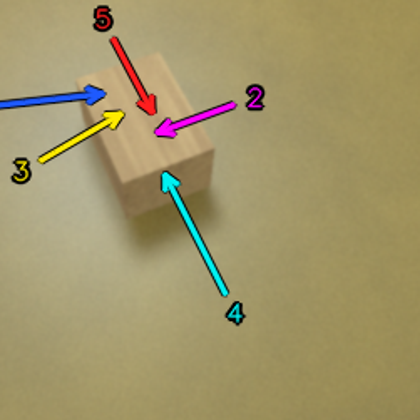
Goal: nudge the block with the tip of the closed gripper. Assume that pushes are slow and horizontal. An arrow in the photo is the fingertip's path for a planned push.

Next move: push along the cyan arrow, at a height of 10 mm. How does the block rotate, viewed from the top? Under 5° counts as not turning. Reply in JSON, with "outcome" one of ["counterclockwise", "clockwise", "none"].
{"outcome": "none"}
